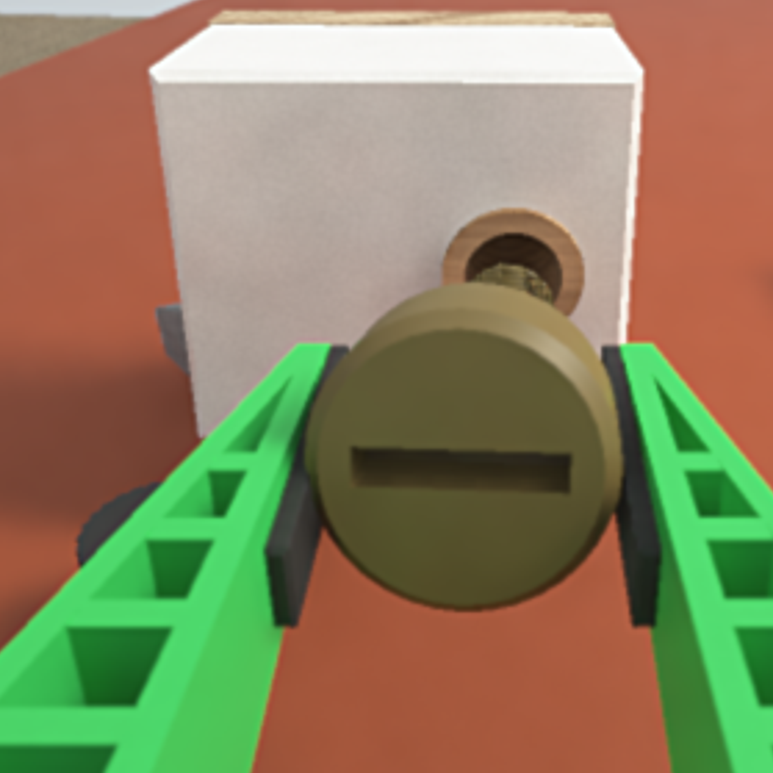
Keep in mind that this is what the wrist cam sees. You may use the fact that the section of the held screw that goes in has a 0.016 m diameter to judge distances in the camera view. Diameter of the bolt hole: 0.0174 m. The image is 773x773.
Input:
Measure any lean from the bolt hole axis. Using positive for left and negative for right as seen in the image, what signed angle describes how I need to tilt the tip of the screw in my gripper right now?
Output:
4°
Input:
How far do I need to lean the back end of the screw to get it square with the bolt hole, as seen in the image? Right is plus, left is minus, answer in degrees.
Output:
4°
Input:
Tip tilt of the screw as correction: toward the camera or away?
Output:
As correction, the tip should be tilted 15° toward the camera.
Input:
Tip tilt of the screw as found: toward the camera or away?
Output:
As found, the tip is tilted 15° away from the camera.
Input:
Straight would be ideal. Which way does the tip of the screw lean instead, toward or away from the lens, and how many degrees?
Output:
Away from the lens, 15°
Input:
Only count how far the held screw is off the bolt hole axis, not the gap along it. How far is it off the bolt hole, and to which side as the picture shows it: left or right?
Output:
1.2 mm to the left
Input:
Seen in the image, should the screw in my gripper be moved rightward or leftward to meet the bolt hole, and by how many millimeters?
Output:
Rightward, 1.2 mm
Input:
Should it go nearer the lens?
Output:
Yes
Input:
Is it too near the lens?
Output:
No
